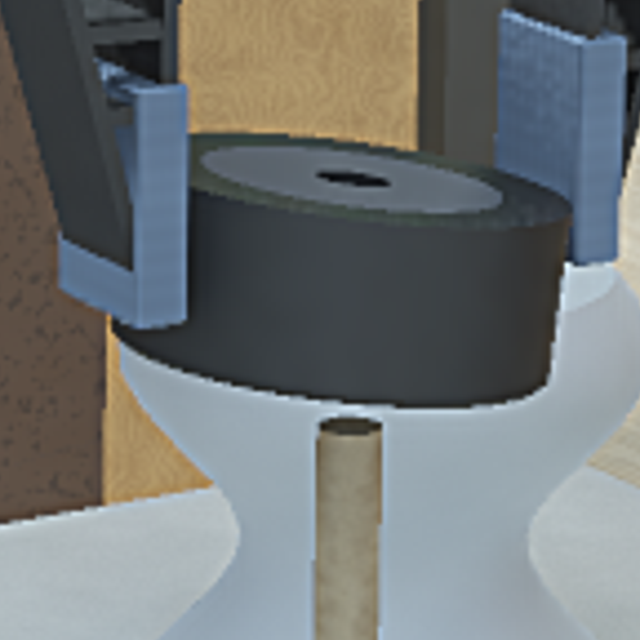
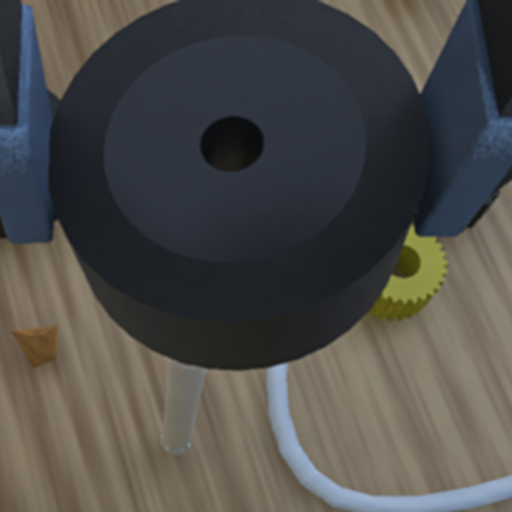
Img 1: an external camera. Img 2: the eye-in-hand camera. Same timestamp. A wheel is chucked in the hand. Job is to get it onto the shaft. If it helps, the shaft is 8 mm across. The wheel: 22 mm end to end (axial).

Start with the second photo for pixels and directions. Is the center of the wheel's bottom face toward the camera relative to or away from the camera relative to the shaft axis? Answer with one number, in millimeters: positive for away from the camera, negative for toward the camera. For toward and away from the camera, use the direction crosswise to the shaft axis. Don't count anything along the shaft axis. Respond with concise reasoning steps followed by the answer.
The second photo: lower end at (235, 218), shaft at (201, 267)
The first photo: lower end at (330, 355), shaft at (350, 425)
Let g be the gap along the axis, d the offset away from the second photo's camera, and s the offset to the right in the second photo
s ≈ 4.3 mm
In the second photo it looks 8.5 mm out along the axis: 0.43 g + 0.9 d - 0.03 s = 8.5
In the first photo it looks 8.4 mm out along the axis: 0.95 g - 0.28 d - 0.1 s = 8.4
Solving: g = 10.6 mm, d = 4.5 mm
Answer: 4.5
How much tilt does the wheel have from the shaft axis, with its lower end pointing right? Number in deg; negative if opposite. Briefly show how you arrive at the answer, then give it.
Lower end at (235, 218)
20 mm back along its center line: (232, 151)
If it were straight, that would be at (250, 149)
The difference has a component of 17.4 px left
At about 7.16 px/mm, that's 17.4 / 7.16 = 2.4 mm
Its back end leans asin(2.4 / 20) = 7° that way, so its lower end points right
Answer: 7
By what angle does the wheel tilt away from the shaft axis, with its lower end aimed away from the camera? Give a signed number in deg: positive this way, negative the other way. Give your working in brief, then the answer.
If it were straight, the wheel would be seen about 29° from end-on
It's seen about 28° from end-on
Its back end leans 29 - 28 = 1° toward the camera, so its lower end points away from the camera
Answer: 1
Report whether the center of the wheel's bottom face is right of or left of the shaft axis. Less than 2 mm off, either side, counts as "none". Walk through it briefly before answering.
Lower end at (235, 218), shaft at (201, 267)
Gap along the axis ≈ 10.6 mm
Pushed straight on, it lands at (229, 248)
Its miss has a component of 24.8 px right
Scale that way ≈ 5.75 px/mm
Offset = 24.8 / 5.75 = 4.3 mm
Answer: right
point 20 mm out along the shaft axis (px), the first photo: (353, 268)
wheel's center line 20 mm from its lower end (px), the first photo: (351, 194)
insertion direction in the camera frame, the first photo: [-0.08, 0.95, 0.30]
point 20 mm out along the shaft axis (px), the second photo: (209, 209)
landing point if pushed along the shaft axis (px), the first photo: (329, 439)
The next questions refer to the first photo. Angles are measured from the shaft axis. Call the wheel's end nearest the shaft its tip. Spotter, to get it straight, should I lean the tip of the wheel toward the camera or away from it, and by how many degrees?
Away from the camera, 4°
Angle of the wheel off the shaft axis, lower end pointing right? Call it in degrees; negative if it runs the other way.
-6
